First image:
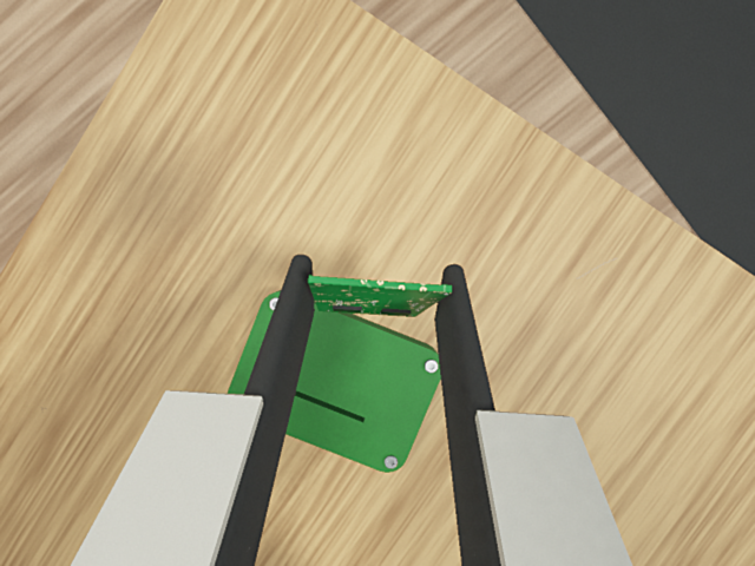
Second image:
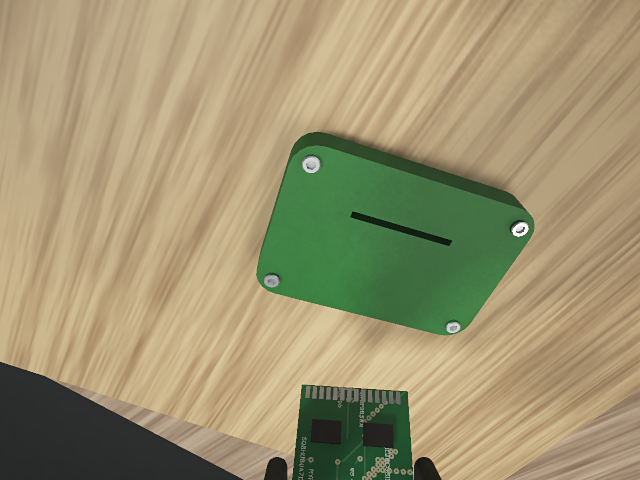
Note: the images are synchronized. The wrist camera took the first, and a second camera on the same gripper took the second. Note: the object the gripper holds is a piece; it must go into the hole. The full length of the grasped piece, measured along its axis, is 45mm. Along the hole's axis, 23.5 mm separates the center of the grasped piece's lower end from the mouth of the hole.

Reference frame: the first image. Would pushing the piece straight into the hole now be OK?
Not yet. Tilt the piece's tail end 5 degrees left and 16 degrees down in the image, pivoting on its leading end. Turn it 18 degrees clockwise, as seen from its tail end. Move the piece 16 mm left and 39 mm down in the image. Then push it straight in.
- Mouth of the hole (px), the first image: [326, 405]
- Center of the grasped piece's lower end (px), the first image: [367, 312]
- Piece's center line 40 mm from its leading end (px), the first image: [378, 288]
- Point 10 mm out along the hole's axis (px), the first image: [323, 415]
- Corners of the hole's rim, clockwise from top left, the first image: [289, 387], [365, 417], [363, 422], [287, 392]
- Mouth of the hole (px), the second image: [402, 229]
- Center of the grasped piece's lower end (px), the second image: [354, 388]
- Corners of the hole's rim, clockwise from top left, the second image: [352, 211], [452, 240], [449, 246], [349, 217]
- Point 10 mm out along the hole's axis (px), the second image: [408, 248]
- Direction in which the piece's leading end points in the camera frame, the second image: [0.07, -0.75, 0.66]
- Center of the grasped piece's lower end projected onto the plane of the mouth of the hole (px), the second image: [349, 330]
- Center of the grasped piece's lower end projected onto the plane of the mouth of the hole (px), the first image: [368, 302]
